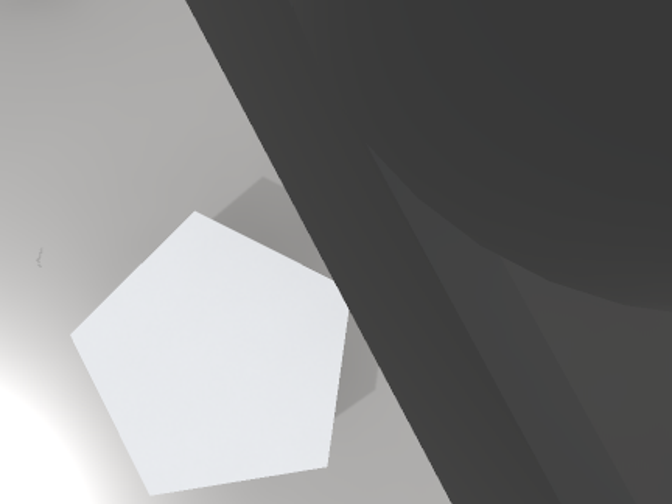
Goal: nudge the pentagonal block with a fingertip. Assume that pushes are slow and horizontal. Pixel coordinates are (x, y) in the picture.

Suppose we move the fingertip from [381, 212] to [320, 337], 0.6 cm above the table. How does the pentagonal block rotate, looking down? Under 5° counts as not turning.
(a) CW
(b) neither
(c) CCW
a

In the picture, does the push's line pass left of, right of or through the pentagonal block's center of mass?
Right of it

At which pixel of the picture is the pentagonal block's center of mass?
[214, 356]

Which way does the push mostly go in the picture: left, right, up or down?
down
